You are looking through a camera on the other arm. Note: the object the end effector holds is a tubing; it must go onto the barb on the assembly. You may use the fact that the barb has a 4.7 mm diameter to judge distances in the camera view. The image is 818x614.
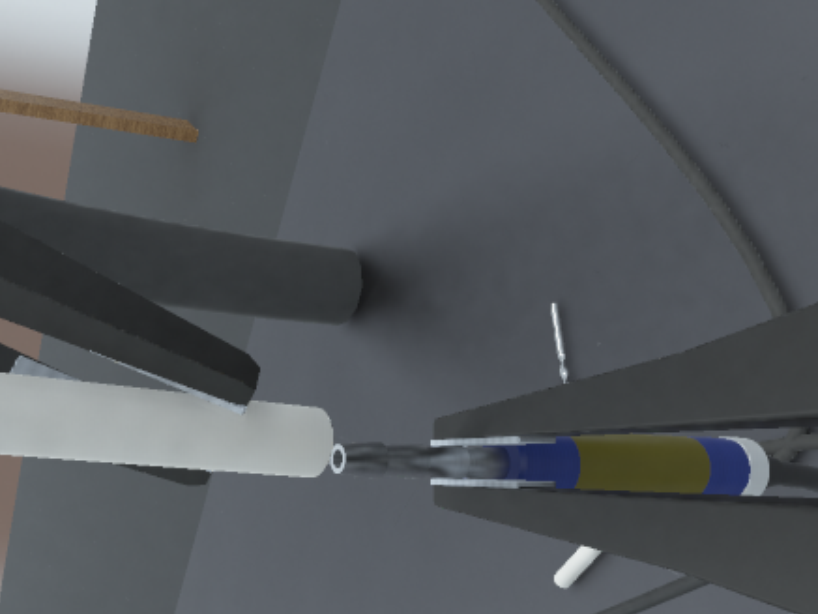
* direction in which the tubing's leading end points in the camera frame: [0.89, 0.07, 0.45]
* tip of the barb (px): [337, 458]
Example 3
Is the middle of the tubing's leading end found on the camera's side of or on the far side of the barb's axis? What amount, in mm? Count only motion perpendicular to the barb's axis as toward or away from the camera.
camera's side, 15.9 mm
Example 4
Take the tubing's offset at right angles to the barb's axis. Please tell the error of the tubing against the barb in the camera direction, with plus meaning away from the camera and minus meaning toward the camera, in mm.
-15.9 mm
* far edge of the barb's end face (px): [330, 458]
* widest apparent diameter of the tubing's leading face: 70 px
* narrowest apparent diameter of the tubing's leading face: 37 px
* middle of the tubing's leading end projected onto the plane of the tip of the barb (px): [411, 446]
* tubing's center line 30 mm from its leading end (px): [40, 417]
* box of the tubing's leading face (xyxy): [297, 407, 335, 477]
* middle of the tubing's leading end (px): [315, 442]
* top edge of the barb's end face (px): [338, 444]
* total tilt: 4°
